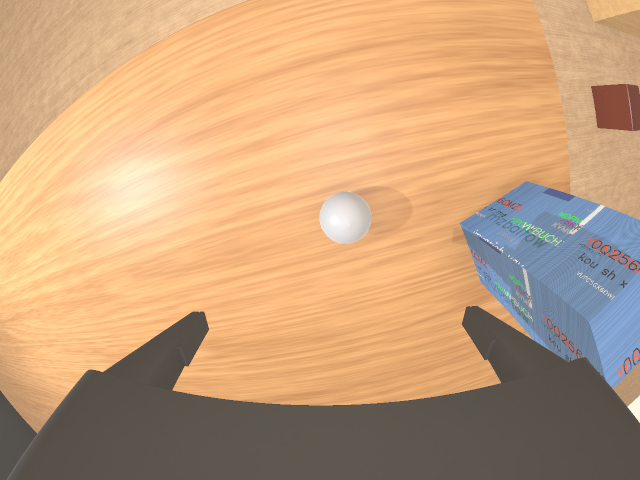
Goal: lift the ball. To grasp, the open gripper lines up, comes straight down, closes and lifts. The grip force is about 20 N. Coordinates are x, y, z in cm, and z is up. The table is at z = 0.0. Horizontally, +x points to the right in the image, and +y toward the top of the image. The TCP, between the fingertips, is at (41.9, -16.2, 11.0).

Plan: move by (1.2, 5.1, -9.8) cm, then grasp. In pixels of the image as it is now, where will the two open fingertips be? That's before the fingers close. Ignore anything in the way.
(272, 169) and (427, 168)

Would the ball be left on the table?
Yes
